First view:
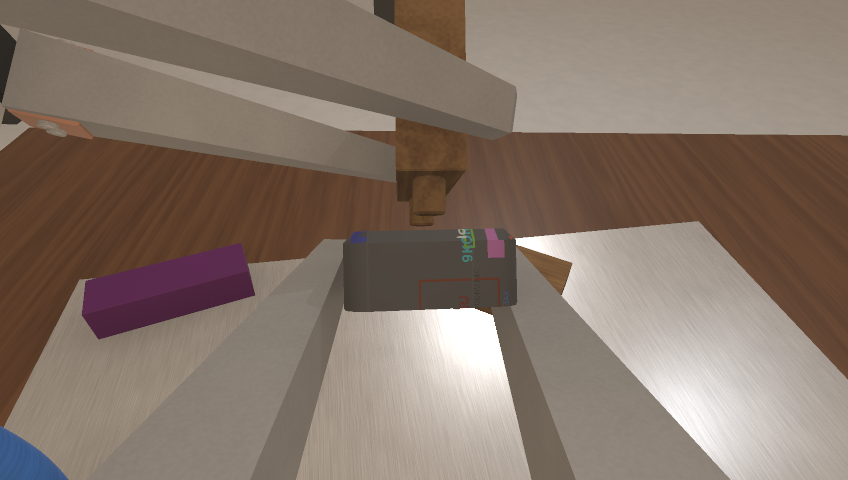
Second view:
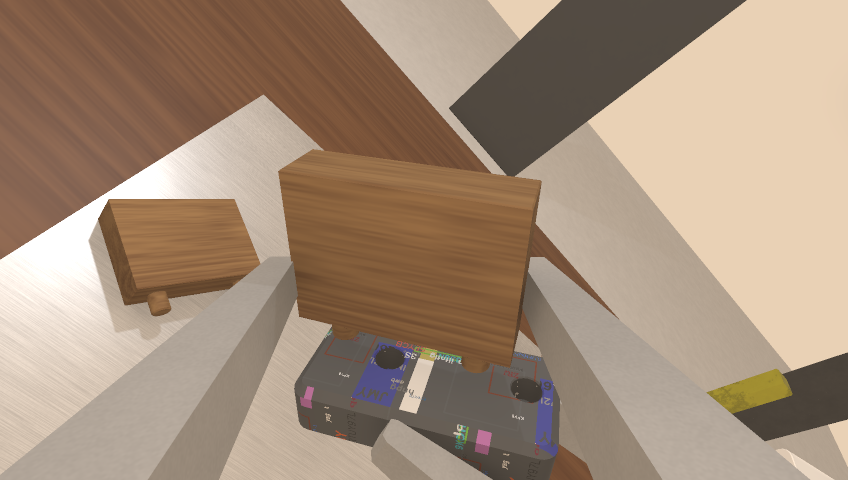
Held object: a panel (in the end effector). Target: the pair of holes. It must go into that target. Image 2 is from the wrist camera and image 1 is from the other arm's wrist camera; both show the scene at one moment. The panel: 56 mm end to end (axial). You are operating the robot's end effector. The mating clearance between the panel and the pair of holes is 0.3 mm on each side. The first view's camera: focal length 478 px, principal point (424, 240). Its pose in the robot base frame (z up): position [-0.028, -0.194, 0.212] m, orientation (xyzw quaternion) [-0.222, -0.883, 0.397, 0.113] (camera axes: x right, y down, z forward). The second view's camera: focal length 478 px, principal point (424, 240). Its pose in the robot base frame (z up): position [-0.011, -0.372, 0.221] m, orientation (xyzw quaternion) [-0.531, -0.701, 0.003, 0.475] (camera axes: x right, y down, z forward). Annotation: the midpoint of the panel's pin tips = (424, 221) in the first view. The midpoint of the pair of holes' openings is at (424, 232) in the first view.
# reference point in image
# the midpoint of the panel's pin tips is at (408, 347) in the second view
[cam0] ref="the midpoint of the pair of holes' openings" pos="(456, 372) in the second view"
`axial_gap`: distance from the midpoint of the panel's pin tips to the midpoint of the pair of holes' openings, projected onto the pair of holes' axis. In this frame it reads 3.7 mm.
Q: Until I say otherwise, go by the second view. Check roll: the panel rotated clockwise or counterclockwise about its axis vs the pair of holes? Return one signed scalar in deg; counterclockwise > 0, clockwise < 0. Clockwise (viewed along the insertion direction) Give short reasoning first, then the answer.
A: Across its leading end, its midline runs from (334, 329) to (488, 367)
Matched to the pair of holes, that would run from (332, 332) to (489, 364)
So it's rolled about 3° clockwise
=> -3
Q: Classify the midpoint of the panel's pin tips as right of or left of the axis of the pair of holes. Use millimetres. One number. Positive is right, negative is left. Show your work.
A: Leading end at (408, 347), pair of holes at (456, 372)
Gap along the axis ≈ 3.7 mm
Pushed straight in, it lands at (408, 356)
Its miss has a component of 49.5 px left
Scale that way ≈ 3.33 px/mm
Offset = 49.5 / 3.33 = 14.9 mm
=> -14.9
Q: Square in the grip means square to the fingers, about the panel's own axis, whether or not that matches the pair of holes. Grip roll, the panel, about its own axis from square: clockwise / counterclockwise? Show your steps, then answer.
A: Across its leading end, its midline runs from (334, 329) to (488, 367)
Square in the fingers, that would run from (326, 348) to (489, 347)
So it's rolled about 20° clockwise
=> Clockwise
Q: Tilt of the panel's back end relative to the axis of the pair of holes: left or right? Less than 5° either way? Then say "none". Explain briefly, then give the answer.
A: Leading end at (408, 347)
50 mm back along its center line: (408, 196)
If it were straight, that would be at (413, 199)
The difference has a component of 5.5 px left
At about 4.02 px/mm, that's 5.5 / 4.02 = 1.4 mm
Its back end leans asin(1.4 / 50) = 2° that way, so its leading end points right
=> none
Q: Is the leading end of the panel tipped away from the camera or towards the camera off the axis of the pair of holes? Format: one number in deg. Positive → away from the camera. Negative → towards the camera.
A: -1
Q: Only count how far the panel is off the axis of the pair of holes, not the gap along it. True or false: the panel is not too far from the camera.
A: False
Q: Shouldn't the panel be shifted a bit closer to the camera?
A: Yes
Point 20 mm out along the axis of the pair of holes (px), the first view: (422, 156)
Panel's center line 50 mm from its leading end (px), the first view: (423, 55)
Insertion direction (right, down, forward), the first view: [0.02, 1.00, 0.00]
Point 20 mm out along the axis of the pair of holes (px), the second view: (462, 321)
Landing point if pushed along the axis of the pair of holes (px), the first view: (425, 233)
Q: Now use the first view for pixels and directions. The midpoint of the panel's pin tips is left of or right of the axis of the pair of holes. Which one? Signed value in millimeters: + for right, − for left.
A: +0.3
